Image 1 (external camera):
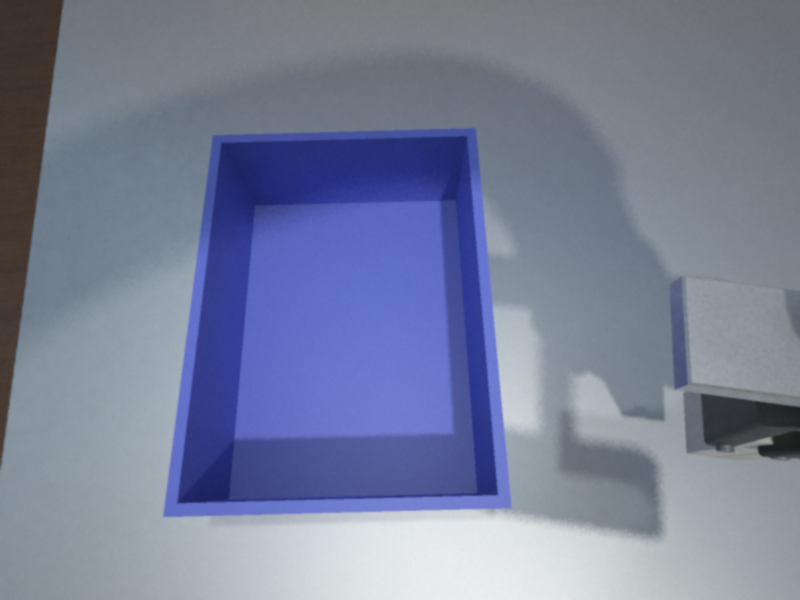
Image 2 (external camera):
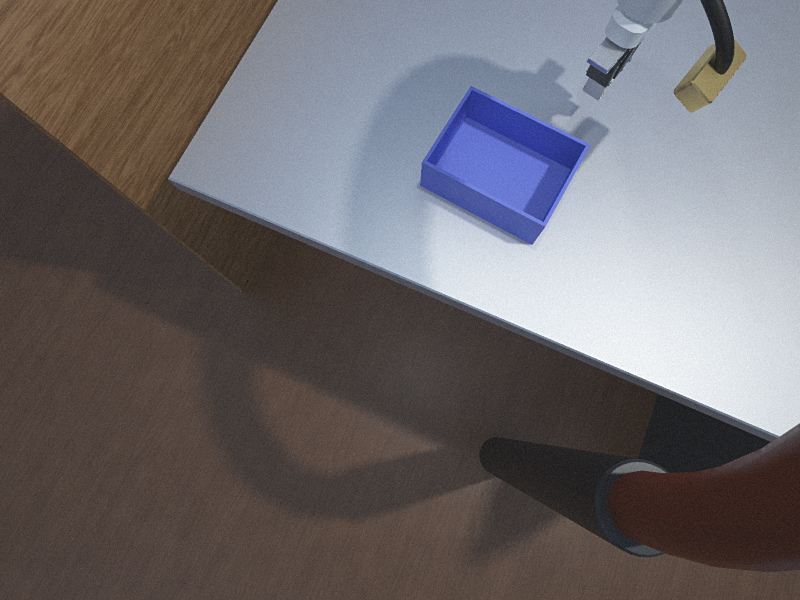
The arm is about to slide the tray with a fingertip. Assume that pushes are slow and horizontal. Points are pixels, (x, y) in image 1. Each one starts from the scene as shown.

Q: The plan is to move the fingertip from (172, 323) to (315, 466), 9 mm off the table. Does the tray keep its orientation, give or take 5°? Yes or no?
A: No

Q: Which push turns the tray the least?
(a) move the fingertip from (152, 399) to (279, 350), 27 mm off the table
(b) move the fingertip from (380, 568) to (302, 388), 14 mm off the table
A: (a)

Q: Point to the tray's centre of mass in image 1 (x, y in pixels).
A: (350, 323)
